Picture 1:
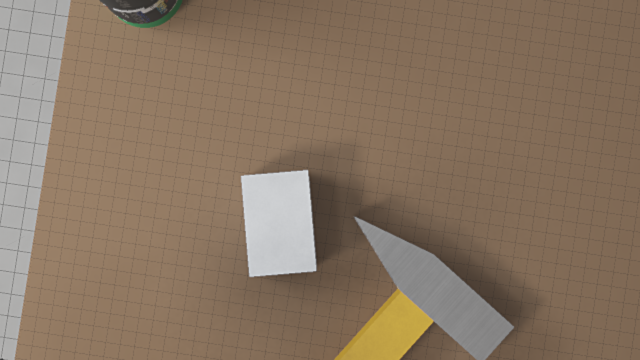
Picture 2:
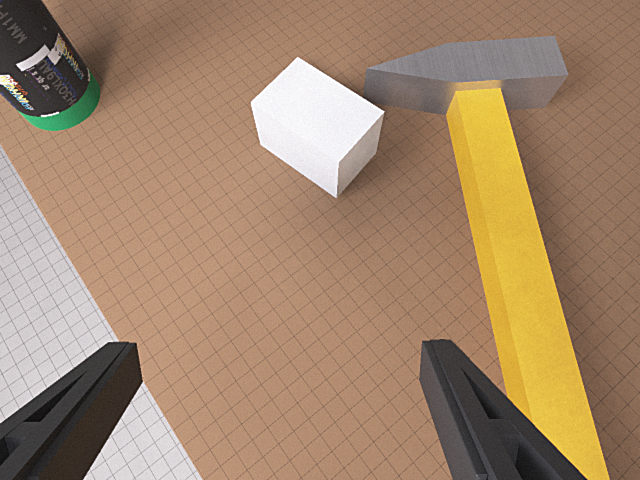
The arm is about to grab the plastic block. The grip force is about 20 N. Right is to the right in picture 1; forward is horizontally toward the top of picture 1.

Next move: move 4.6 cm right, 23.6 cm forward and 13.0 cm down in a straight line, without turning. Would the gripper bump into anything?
Yes
